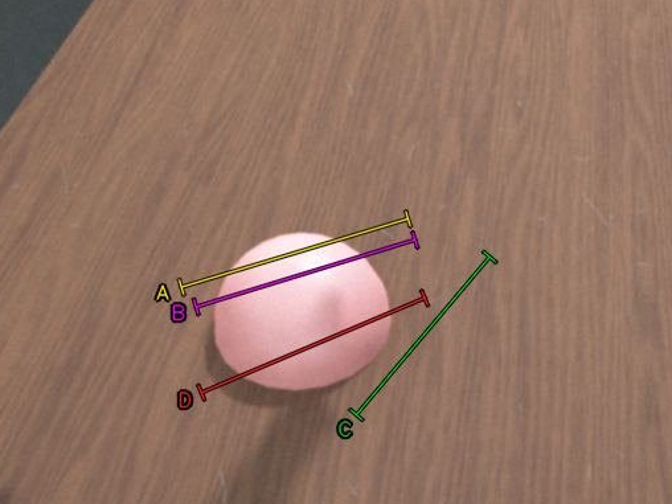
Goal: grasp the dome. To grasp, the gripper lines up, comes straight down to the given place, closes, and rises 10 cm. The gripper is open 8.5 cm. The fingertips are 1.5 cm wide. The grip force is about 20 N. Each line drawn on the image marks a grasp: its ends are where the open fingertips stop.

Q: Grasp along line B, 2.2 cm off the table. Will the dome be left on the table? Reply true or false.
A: true
